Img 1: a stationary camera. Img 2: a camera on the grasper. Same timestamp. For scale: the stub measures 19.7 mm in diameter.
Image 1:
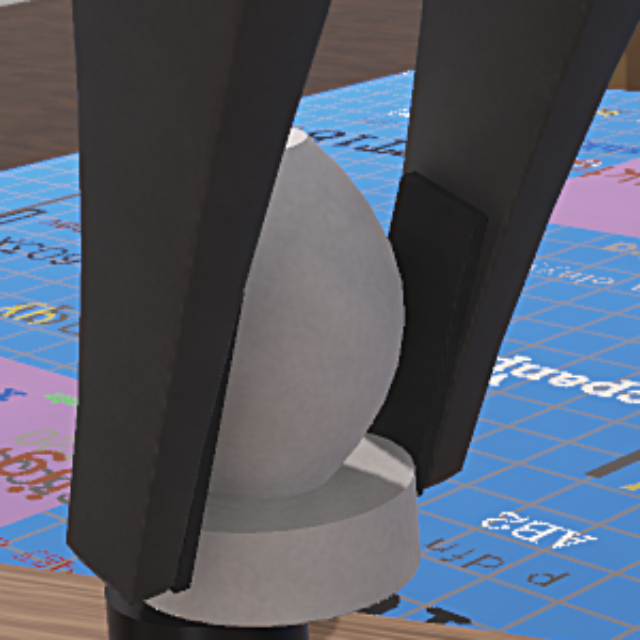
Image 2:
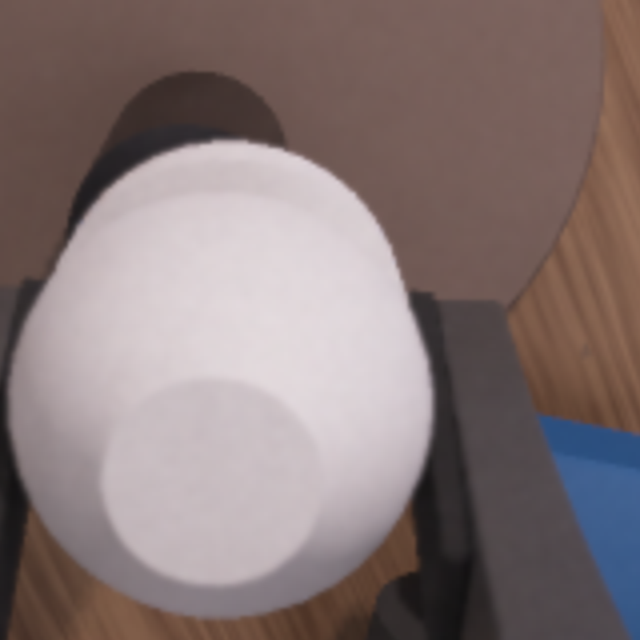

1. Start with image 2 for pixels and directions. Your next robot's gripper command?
Move the held part 3.7 mm to the left and 5.6 mm toward the top of the picture. Then guide it straight on.
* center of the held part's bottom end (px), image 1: [270, 563]
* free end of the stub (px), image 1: [204, 584]
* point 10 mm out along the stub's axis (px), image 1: [197, 488]
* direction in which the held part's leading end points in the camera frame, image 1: [0.10, 0.97, 0.21]
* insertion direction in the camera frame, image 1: [0.09, 0.98, 0.20]
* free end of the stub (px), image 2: [184, 241]
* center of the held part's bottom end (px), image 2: [229, 313]
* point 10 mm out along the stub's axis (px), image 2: [180, 266]
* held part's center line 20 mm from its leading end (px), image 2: [222, 380]
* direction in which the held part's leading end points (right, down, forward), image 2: [0.01, -0.22, 0.98]
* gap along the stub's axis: 2.5 mm
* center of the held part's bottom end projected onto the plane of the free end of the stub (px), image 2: [229, 306]
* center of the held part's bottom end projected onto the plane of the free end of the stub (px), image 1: [272, 587]
